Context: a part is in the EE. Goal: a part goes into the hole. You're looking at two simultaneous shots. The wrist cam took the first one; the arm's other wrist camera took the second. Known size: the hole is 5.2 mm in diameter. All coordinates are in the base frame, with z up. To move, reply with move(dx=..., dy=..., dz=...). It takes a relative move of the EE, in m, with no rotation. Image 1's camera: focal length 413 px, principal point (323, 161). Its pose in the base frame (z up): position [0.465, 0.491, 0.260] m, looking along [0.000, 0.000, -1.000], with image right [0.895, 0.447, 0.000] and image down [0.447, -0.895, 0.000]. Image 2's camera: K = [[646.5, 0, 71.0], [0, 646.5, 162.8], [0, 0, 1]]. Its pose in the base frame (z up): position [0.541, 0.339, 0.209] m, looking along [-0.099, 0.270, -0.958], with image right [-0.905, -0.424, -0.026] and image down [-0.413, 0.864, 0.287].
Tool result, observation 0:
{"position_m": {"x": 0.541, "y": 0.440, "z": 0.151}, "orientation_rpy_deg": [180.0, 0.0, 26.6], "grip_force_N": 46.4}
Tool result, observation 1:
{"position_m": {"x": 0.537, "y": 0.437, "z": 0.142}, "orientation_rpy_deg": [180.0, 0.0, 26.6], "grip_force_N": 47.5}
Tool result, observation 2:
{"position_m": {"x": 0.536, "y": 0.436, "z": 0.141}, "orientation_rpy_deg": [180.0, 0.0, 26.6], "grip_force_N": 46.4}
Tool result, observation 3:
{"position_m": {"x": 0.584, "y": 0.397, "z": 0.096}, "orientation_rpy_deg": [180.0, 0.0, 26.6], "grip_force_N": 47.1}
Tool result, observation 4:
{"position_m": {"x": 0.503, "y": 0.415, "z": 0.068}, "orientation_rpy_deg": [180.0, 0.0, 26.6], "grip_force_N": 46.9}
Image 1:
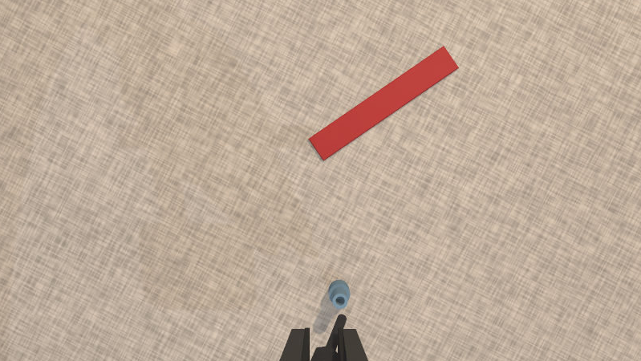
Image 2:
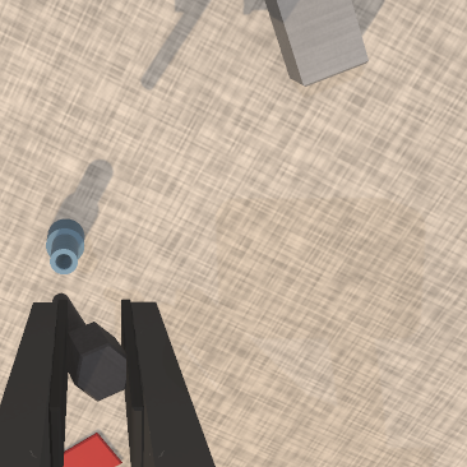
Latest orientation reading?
[180.0, 0.0, 26.6]
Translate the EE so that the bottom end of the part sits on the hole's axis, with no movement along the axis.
move(dx=0.000, dy=0.000, dz=0.000)
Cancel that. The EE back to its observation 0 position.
move(dx=0.038, dy=0.025, dz=0.083)
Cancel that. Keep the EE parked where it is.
move(dx=0.000, dy=0.000, dz=0.000)
